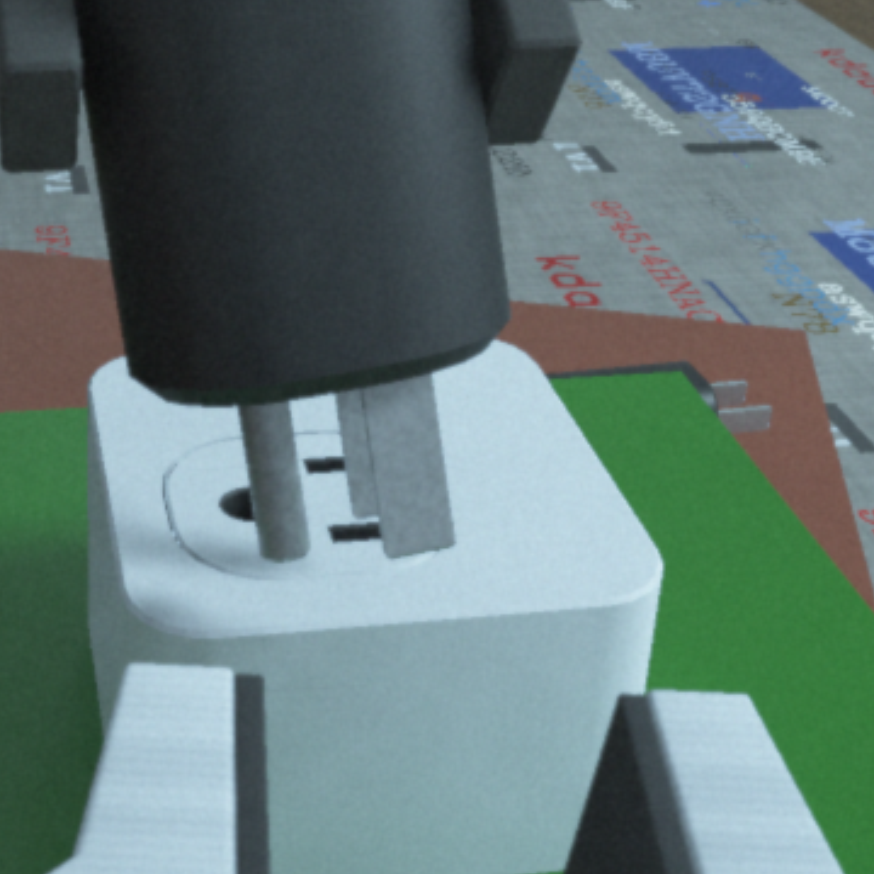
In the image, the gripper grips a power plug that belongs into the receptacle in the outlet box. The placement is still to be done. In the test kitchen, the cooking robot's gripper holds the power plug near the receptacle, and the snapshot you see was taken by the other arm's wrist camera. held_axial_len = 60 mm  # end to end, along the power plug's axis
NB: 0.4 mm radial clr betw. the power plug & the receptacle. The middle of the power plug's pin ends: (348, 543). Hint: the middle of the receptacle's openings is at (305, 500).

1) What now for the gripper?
Tilt the power plug's top 11.4° to the right and 16.2° nearer to the camera, pivoting on its bottom. Shift the power plug 4 mm to the left and 19 mm further from the camera. Then slide it straight in.
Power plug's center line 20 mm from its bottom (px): (317, 331)
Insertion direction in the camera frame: [-0.03, 0.91, 0.40]
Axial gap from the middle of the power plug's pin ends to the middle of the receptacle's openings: 8 mm
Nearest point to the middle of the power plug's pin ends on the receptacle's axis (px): (309, 434)
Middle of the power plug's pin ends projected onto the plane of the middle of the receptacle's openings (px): (344, 613)
